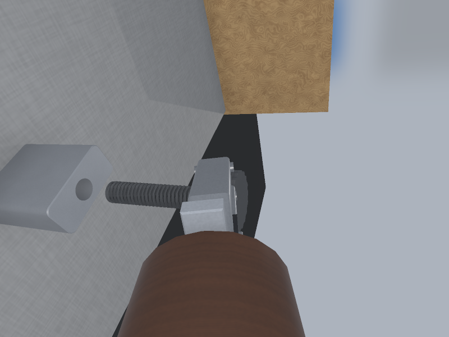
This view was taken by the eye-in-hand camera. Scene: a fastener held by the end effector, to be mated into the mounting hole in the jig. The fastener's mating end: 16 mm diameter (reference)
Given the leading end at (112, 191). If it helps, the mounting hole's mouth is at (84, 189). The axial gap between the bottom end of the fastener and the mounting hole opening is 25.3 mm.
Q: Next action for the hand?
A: It's lined up and straight, so guide it straight in.
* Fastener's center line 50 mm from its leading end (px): (174, 196)
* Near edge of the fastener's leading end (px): (105, 191)
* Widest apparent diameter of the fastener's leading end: 20 px
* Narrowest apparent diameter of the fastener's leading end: 13 px
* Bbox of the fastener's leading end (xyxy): [105, 181, 118, 201]
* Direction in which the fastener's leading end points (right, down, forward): [-0.95, -0.04, 0.32]
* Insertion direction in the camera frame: [-0.95, -0.04, 0.32]
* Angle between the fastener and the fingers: 73°
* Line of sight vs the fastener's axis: 51°
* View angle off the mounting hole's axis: 46°
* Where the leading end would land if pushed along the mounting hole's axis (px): (84, 189)
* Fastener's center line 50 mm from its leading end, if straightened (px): (174, 196)
